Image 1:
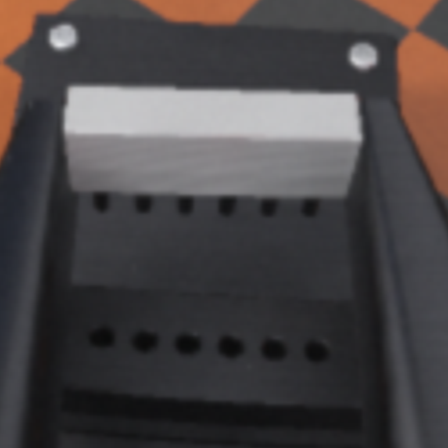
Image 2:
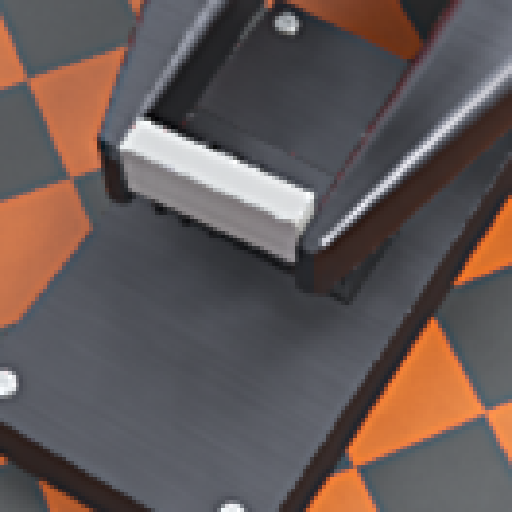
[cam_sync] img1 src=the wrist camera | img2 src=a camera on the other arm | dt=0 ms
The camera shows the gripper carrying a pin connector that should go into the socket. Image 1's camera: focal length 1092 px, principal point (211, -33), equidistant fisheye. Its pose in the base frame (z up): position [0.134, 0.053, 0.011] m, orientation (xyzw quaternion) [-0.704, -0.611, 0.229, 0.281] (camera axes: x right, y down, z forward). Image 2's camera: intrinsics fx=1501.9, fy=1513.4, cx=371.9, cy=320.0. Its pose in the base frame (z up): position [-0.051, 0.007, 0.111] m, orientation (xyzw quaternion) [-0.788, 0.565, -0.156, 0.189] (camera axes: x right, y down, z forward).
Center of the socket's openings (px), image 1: (209, 344)
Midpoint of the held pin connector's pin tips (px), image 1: (205, 208)
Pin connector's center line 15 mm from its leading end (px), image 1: (211, 140)
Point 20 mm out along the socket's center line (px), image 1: (213, 268)
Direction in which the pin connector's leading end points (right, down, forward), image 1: [-0.05, 0.68, 0.73]
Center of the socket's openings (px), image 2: (270, 180)
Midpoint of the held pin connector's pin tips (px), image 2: (225, 239)
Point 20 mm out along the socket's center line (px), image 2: (266, 111)
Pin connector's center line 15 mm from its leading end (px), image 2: (218, 189)
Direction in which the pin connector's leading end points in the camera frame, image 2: [-0.01, 0.48, 0.88]
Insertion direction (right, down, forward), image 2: [-0.03, 0.47, 0.88]
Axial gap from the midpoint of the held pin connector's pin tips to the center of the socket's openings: 4.2 mm
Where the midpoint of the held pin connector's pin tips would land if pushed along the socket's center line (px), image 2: (227, 252)
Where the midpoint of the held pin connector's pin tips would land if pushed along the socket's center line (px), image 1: (205, 225)
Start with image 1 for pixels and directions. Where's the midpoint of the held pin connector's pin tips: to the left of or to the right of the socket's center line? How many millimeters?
1.1 mm left
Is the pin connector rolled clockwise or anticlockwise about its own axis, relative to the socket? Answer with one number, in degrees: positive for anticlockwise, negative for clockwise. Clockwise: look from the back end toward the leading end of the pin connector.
4
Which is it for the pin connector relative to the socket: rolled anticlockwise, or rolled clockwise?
Anticlockwise
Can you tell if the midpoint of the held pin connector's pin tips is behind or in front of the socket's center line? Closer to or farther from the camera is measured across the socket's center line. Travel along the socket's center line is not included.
Behind
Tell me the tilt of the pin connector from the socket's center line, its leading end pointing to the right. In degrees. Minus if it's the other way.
-1
